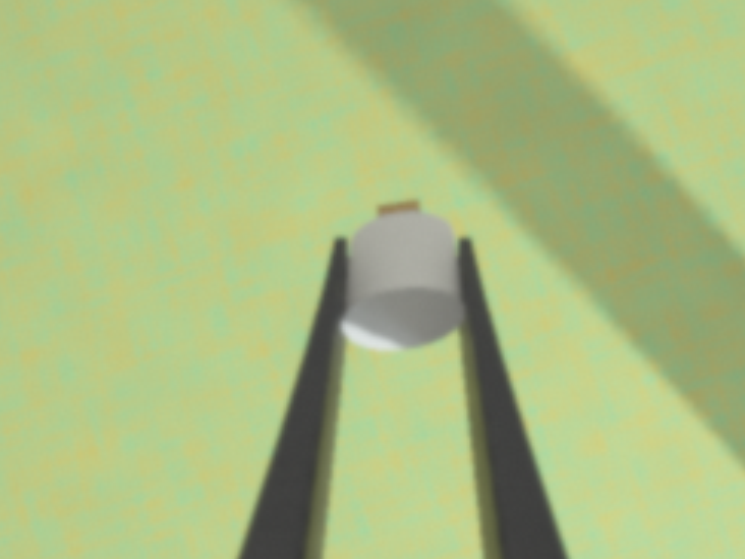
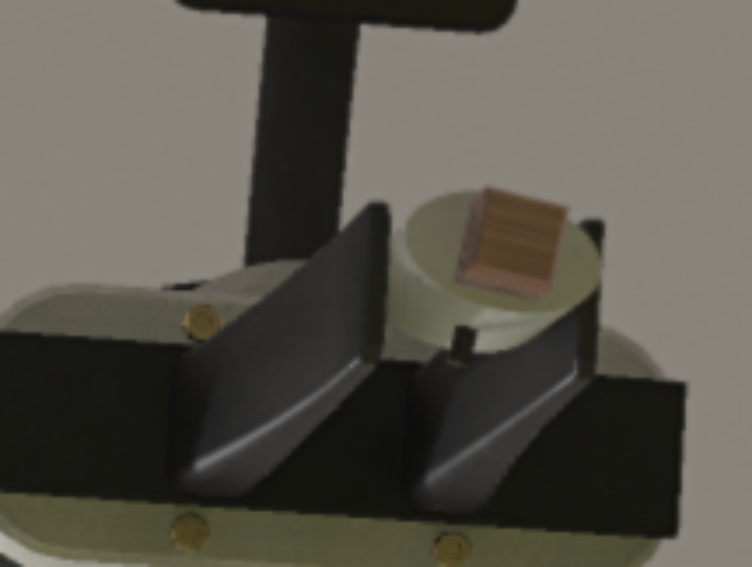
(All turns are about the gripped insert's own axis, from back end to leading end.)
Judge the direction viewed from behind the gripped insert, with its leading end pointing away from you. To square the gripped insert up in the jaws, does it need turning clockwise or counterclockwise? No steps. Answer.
clockwise
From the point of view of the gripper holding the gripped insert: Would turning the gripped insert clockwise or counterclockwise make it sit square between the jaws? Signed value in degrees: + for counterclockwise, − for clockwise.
-9.3
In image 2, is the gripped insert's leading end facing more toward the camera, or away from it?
toward
